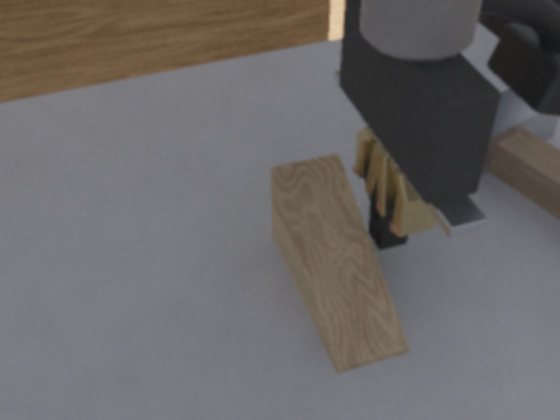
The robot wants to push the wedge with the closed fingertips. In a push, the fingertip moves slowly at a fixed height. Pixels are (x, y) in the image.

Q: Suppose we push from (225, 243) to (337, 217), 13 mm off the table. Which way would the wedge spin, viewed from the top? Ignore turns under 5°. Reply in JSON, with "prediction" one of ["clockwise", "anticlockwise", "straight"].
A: {"prediction": "clockwise"}
